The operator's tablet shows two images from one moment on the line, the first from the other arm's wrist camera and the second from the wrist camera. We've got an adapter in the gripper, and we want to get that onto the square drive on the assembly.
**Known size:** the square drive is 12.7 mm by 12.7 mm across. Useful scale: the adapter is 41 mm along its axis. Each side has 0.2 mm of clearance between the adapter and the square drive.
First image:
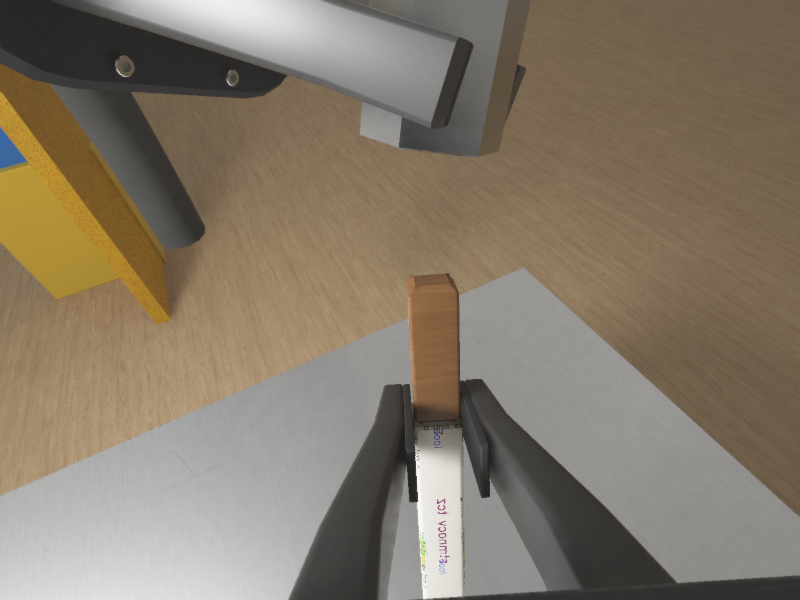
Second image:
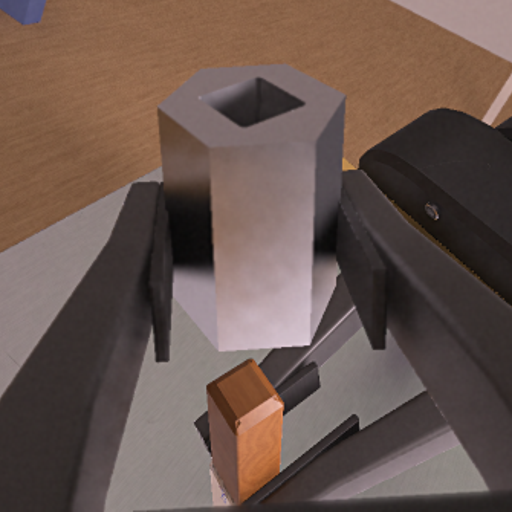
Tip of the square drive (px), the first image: (431, 279)
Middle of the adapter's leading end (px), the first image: (430, 144)
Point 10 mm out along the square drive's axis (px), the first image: (429, 241)
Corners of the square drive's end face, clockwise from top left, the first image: (409, 274), (448, 272), (454, 285), (411, 287)
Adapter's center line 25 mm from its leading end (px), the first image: (449, 9)
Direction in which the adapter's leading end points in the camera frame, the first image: [-0.11, 0.89, 0.45]
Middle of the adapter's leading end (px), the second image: (254, 291)
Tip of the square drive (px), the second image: (244, 390)
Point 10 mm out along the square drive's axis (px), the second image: (243, 366)
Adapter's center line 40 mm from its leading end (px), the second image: (251, 106)
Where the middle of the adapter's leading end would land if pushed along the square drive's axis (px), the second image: (254, 380)
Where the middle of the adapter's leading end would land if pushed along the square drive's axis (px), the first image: (435, 283)

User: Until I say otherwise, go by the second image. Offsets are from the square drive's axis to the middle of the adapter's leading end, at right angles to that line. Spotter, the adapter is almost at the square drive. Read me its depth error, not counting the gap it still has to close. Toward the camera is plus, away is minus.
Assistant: -2 mm

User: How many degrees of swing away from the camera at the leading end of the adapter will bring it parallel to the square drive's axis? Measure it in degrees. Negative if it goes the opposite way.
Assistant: 12

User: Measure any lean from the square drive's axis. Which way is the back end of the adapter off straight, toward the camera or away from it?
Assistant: Away from the camera, by 12°.

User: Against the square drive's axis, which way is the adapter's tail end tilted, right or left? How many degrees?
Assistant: Left, 1°
